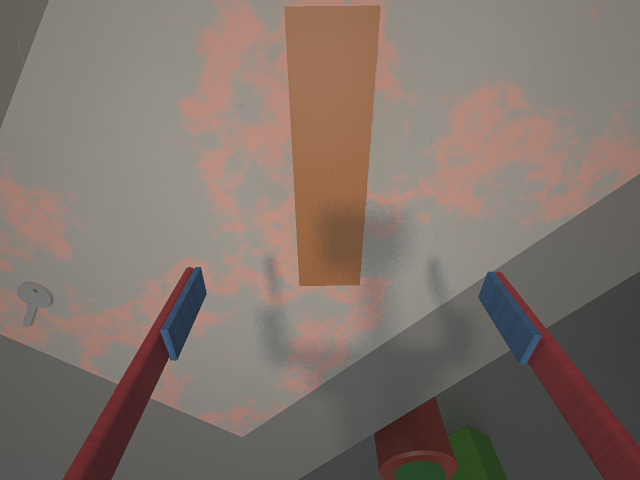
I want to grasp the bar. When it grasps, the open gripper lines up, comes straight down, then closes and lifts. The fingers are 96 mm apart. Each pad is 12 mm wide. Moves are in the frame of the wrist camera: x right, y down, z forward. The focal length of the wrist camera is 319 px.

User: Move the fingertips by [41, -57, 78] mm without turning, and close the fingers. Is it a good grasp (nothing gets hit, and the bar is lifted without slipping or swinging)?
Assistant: No.

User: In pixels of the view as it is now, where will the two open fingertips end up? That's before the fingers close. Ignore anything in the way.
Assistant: [322, 167] and [484, 170]
